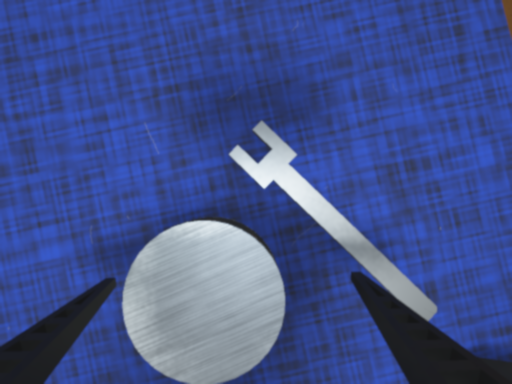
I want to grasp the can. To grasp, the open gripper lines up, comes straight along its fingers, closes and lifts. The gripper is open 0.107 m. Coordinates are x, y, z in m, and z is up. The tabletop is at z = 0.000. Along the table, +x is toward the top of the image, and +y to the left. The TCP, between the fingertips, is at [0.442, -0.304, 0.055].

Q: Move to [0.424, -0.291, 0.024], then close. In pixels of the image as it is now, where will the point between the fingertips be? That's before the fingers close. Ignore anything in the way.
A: [215, 296]

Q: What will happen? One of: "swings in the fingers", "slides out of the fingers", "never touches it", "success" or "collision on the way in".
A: success

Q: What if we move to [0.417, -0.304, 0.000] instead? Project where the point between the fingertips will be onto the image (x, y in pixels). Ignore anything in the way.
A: [239, 295]

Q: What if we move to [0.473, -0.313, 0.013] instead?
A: [254, 207]

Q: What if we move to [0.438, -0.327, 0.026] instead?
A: [279, 272]

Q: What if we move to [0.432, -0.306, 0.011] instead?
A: [243, 275]
